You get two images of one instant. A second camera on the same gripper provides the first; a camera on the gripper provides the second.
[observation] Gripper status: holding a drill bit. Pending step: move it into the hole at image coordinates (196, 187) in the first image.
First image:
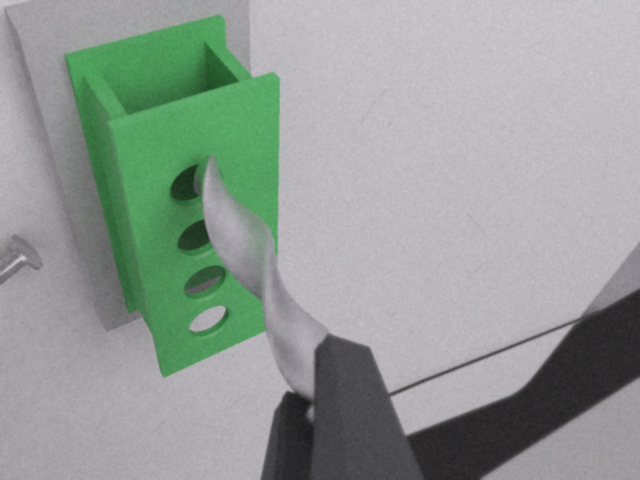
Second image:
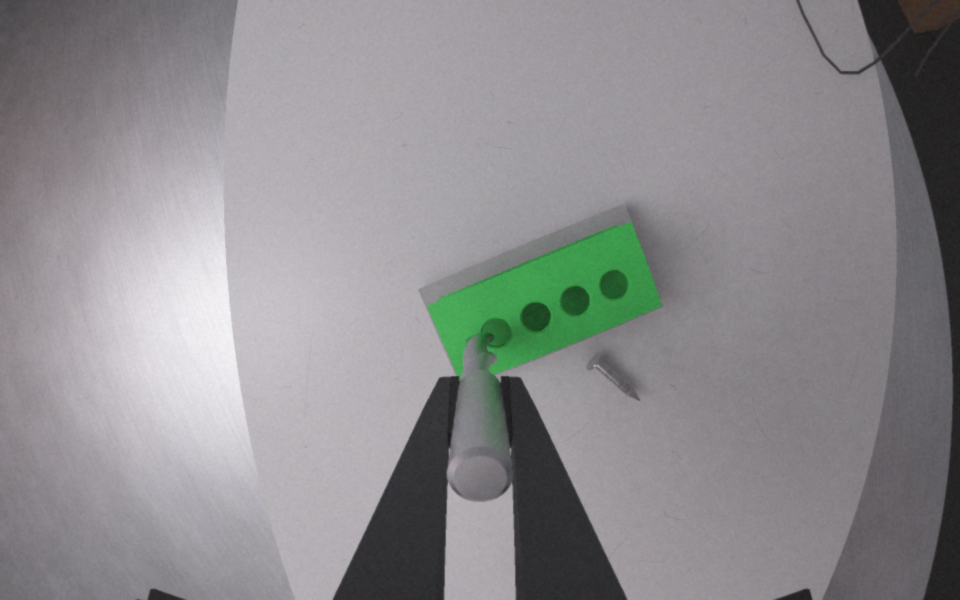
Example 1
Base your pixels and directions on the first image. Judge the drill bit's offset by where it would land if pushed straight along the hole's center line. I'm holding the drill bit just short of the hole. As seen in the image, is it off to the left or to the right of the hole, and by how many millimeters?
To the right, 2.8 mm
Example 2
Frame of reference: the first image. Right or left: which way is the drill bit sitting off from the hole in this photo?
right
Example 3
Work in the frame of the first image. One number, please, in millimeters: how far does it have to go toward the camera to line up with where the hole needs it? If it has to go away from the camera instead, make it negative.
-5.3 mm
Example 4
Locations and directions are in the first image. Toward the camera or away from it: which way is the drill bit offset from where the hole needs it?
Toward
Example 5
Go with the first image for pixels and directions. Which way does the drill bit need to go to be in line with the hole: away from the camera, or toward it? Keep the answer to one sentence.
It needs to go away from the camera.
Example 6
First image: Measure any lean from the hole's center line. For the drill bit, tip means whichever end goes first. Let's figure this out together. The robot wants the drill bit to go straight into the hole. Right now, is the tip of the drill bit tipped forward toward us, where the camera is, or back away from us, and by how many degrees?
Forward toward us, 2 degrees.
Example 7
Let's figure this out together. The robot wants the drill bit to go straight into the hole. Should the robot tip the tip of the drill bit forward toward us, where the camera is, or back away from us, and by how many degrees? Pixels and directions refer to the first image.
Back away from us, 2 degrees.
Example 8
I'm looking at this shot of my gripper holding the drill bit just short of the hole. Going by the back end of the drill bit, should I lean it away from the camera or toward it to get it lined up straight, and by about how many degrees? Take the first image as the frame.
Toward the camera, 2°
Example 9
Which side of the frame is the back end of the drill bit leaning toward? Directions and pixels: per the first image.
Left
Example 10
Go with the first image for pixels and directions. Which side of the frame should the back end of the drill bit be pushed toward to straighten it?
Right
